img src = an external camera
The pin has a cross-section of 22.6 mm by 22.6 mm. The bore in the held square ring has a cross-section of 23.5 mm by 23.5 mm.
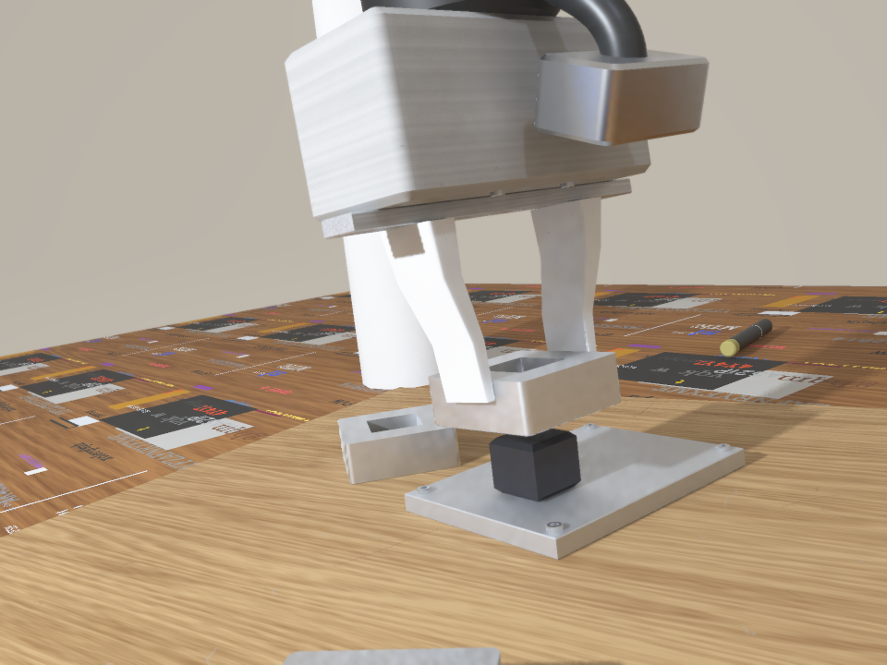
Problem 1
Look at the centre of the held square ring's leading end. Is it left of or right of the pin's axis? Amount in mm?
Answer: Left, 0.8 mm

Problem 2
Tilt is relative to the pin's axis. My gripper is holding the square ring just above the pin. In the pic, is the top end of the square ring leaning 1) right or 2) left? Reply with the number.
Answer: 2

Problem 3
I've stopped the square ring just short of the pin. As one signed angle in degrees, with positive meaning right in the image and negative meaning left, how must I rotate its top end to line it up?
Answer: 2°

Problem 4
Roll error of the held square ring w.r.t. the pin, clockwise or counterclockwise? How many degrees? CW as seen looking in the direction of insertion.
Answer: Counterclockwise, 1 deg

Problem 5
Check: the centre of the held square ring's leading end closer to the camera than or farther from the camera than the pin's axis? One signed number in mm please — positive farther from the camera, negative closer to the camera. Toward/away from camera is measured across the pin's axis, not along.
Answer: -1.1

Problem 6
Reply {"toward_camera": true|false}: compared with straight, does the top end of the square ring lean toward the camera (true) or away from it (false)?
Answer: {"toward_camera": false}
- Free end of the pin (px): (531, 434)
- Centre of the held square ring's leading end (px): (527, 413)
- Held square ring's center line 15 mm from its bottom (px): (521, 373)
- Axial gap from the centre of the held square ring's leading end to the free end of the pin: 8.2 mm
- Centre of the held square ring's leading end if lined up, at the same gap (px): (529, 412)
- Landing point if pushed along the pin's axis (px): (529, 435)
